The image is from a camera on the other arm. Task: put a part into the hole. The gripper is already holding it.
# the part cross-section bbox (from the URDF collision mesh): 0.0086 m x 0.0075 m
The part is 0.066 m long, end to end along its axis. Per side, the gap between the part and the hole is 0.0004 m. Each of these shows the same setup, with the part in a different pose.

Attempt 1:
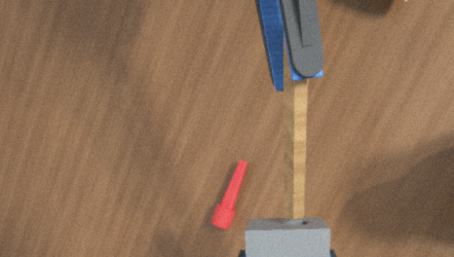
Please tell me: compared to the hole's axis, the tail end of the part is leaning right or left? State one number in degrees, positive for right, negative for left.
1.0

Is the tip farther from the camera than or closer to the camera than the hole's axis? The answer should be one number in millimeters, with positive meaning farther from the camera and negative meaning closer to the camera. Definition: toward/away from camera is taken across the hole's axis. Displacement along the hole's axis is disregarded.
-1.5

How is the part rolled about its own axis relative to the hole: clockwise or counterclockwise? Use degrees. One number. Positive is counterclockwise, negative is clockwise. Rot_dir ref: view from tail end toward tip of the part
21.0

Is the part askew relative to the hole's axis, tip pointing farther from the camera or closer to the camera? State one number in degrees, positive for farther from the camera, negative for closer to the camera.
14.9

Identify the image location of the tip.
[294, 214]

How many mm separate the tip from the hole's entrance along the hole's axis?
3.4 mm

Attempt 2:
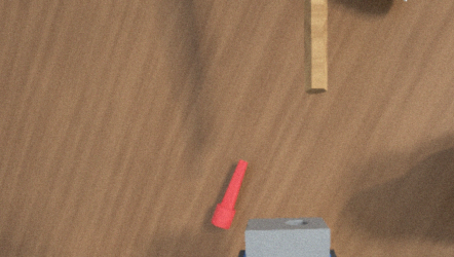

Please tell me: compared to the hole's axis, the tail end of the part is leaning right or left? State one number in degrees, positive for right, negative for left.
-0.7

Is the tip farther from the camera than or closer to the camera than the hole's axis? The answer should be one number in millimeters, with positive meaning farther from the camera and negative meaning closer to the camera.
9.8

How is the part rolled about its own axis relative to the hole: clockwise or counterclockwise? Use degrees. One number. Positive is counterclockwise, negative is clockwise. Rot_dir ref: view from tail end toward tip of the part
2.6

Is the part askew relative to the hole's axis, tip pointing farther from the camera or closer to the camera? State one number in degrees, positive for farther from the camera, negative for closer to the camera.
-7.3

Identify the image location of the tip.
[315, 91]

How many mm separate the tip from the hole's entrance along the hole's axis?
48.9 mm

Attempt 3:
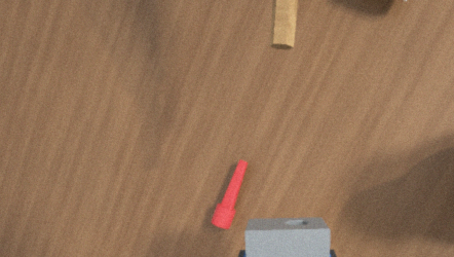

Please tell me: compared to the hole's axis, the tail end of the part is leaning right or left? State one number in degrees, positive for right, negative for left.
6.1

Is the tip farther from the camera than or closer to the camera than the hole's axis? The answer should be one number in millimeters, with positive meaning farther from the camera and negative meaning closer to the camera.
0.6

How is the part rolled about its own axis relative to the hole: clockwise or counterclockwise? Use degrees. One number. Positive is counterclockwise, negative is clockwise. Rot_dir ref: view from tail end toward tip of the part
-12.5

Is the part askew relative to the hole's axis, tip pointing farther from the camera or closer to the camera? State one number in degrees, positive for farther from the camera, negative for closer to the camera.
0.5

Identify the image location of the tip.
[281, 46]

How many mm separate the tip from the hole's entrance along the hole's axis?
62.5 mm

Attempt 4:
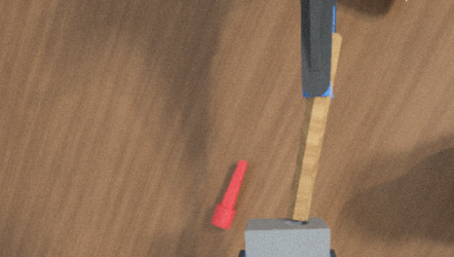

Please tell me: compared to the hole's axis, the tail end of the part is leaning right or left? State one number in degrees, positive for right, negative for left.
10.4

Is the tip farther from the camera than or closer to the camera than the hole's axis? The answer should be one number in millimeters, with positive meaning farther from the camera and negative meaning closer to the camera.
3.9

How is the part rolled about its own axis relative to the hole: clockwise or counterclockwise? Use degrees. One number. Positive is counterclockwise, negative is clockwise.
2.3

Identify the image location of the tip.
[297, 218]

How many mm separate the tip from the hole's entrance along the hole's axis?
0.9 mm

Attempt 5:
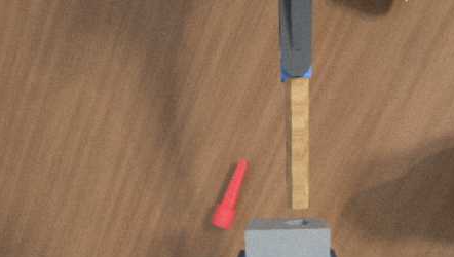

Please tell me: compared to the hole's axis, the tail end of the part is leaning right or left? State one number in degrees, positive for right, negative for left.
0.0

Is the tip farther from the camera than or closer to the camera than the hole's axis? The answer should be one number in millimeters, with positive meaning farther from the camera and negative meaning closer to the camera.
0.0

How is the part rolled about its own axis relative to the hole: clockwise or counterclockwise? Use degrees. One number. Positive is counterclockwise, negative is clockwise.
0.0

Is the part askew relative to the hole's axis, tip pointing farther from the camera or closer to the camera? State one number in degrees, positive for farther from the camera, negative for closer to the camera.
0.0

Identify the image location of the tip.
[297, 207]

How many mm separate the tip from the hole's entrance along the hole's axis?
6.0 mm

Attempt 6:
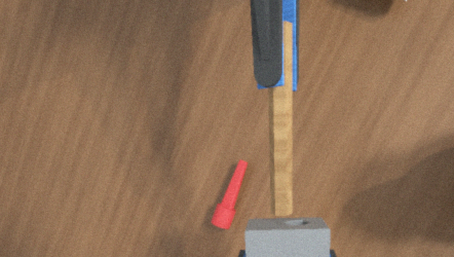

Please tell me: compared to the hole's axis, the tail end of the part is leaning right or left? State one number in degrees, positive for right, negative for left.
0.5

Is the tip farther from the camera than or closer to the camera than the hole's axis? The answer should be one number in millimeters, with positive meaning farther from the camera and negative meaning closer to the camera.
4.7

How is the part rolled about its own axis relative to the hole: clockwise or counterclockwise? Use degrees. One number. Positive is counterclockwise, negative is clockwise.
-5.4

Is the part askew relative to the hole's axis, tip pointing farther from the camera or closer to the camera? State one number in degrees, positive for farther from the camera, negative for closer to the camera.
5.3

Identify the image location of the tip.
[281, 213]

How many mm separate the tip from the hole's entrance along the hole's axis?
2.9 mm

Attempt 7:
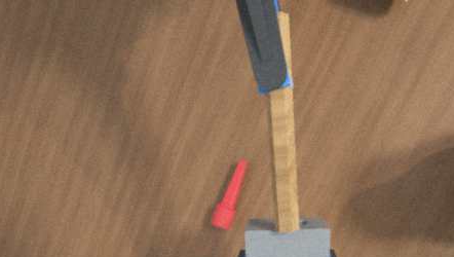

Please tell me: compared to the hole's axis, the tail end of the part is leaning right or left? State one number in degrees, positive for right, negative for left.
-2.6

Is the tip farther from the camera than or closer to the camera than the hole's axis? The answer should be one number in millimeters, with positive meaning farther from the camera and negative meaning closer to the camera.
-13.4

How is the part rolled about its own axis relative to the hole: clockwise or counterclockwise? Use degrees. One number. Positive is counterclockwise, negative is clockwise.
-10.8

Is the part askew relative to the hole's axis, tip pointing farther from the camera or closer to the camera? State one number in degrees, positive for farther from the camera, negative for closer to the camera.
2.8

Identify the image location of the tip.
[287, 229]

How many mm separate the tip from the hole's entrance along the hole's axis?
0.4 mm

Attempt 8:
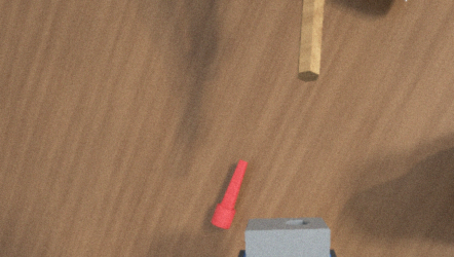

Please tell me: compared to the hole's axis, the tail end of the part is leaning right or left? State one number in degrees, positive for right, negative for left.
3.7

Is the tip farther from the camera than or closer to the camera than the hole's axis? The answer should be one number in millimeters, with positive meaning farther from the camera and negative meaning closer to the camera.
3.9

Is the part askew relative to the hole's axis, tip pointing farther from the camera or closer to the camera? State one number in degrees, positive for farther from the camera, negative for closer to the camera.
-17.1

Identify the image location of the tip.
[307, 76]

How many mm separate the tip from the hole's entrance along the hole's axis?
53.1 mm
